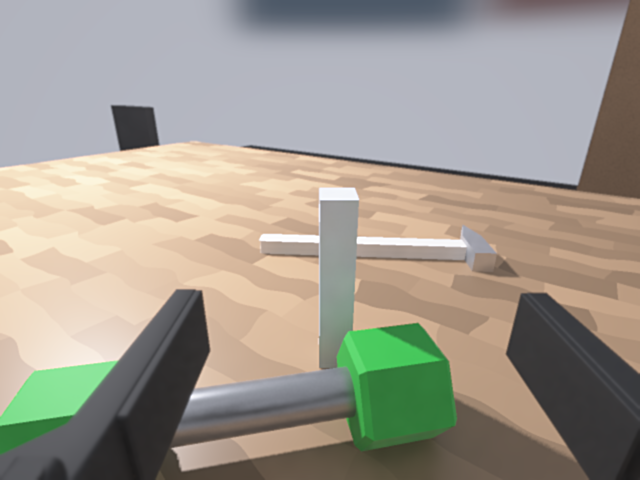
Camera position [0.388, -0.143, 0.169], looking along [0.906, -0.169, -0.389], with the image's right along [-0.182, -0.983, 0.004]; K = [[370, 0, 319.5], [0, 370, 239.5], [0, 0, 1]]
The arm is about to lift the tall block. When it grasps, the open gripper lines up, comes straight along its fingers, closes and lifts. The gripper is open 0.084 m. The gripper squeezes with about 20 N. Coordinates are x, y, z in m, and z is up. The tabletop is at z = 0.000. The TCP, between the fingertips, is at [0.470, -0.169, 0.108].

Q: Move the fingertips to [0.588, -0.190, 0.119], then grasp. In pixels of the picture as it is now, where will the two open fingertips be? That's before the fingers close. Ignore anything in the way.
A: [262, 179] and [411, 180]

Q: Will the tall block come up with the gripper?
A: Yes

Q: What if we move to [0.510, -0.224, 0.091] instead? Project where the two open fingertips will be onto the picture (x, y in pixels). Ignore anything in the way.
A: [356, 286] and [557, 288]

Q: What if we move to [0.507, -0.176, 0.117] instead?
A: [232, 239] and [465, 241]

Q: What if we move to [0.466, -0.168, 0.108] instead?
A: [199, 329] and [515, 332]

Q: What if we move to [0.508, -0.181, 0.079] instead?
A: [255, 324] and [462, 326]

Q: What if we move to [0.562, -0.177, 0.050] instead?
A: [249, 311] and [397, 313]

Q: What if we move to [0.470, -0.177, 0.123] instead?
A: [231, 273] and [550, 276]
